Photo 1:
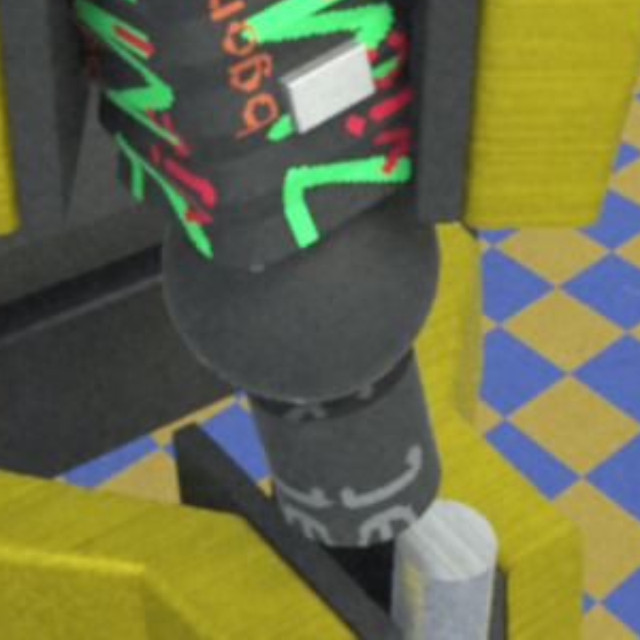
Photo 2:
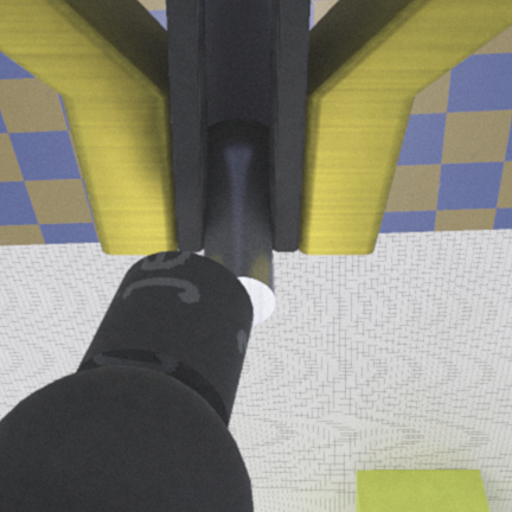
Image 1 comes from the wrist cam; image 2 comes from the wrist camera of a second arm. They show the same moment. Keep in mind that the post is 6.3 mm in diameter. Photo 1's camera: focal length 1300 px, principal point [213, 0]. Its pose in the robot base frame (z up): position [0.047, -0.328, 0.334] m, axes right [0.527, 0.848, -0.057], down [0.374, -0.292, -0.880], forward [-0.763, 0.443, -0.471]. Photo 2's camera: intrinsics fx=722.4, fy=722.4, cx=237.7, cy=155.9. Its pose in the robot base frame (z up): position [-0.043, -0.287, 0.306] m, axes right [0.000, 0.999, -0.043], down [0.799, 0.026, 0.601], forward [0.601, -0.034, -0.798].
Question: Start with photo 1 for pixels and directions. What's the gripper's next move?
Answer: Tilt the grasped object's back end 13° to the right, pivoting on its leading end. Shift the grasped object 5.7 mm to the right. Then push it straight on.

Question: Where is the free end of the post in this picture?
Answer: [446, 538]

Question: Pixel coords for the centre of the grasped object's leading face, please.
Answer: [359, 480]

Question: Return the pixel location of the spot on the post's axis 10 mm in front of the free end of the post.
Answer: [456, 421]

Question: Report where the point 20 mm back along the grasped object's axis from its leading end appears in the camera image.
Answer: [291, 228]

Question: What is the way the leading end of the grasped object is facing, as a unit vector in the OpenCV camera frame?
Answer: [0.24, 0.87, 0.42]

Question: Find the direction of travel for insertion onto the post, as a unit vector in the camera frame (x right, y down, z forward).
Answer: [0.02, 0.89, 0.45]

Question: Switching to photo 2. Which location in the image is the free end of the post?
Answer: [238, 303]

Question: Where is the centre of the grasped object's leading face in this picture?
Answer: [186, 304]

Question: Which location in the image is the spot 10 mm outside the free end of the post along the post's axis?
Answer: [238, 407]

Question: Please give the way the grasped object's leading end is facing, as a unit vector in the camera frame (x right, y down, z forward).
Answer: [0.18, -0.48, 0.86]

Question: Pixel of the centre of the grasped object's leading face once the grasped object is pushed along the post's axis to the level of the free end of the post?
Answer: [189, 269]

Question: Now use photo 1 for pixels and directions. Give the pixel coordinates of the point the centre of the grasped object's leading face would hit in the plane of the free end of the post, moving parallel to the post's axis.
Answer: [357, 522]

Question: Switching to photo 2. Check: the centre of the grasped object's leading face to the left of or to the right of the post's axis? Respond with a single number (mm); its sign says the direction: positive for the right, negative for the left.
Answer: -4.1

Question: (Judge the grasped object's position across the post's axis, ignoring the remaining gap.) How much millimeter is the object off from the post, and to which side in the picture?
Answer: 4.1 mm to the left

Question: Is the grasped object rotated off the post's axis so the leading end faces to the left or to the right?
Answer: Right

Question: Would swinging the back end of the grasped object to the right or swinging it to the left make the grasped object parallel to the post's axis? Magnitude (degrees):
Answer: Right, 11°
